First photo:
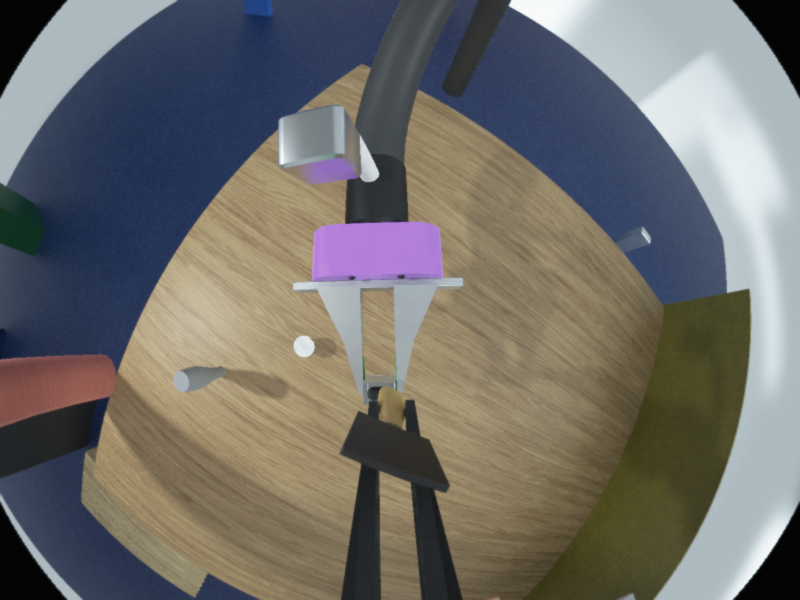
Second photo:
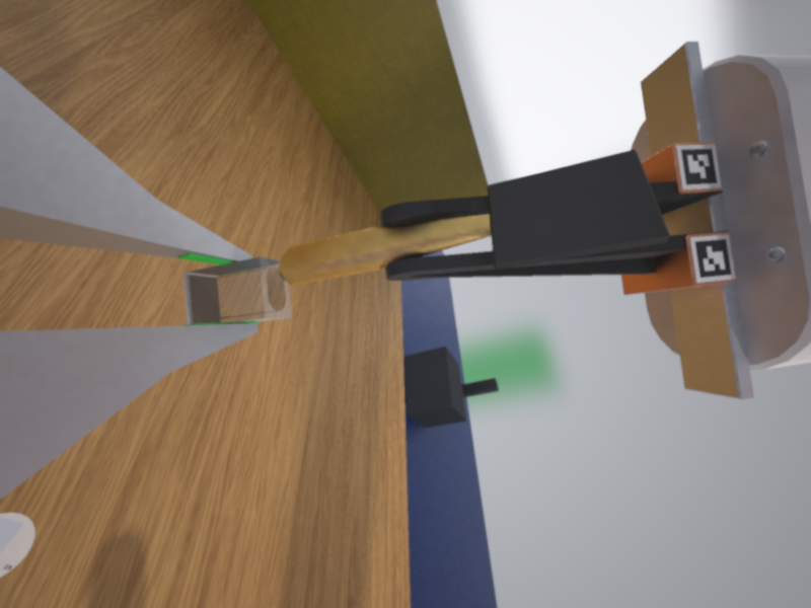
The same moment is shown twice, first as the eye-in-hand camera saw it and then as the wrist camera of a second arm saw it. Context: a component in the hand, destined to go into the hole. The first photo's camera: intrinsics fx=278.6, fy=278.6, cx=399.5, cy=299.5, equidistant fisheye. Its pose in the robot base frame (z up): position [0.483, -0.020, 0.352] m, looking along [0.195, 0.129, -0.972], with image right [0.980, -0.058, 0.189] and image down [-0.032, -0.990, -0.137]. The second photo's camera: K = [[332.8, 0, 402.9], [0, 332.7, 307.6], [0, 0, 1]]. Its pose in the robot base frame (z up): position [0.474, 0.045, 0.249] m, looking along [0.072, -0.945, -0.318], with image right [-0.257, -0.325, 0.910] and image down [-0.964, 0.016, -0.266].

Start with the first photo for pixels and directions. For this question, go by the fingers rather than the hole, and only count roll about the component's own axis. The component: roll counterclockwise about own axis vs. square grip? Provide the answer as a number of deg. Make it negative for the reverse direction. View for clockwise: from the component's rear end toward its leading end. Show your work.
Across its leading end, its midline runs from [384, 390] to [397, 396]
Square in the fingers, that would run from [383, 393] to [398, 393]
So it's rolled about 26° clockwise
Answer: -26

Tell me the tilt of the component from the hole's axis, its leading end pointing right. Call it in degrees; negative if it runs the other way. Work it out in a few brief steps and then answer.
Leading end at [390, 393]
50 mm back along its center line: [392, 412]
If it were straight, that would be at [391, 414]
The difference has a component of 0.5 px right
At about 2.11 px/mm, that's 0.5 / 2.11 = 0.2 mm
Its rear end leans asin(0.2 / 50) = 0° that way
Answer: 0

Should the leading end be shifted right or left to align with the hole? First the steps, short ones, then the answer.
Leading end at [390, 393], hole at [379, 393]
Gap along the axis ≈ 4.9 mm
Pushed straight in, it lands at [390, 392]
Its miss has a component of 11.1 px right
Scale that way ≈ 1.5 px/mm
Offset = 11.1 / 1.5 = 7.4 mm
Answer: left

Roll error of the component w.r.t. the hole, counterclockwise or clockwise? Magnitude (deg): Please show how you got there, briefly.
Across its leading end, its midline runs from [384, 390] to [397, 396]
Matched to the hole, that would run from [383, 393] to [398, 393]
So it's rolled about 26° clockwise
Answer: clockwise, 26°

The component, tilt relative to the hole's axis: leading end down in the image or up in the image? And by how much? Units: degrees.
down, 1°

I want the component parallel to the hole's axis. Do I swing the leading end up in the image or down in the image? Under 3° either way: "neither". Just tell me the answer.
neither

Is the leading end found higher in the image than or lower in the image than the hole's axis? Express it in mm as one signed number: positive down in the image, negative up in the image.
-0.9

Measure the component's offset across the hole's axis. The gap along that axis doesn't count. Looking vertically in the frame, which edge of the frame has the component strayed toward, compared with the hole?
The top edge
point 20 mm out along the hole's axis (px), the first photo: [378, 400]
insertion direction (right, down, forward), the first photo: [-0.04, 0.13, 0.99]
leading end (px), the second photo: [284, 267]
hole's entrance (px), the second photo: [276, 288]
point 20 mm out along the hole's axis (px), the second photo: [321, 281]
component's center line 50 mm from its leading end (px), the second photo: [409, 241]
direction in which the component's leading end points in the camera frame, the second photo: [-0.93, 0.12, 0.35]
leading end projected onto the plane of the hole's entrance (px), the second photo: [273, 269]
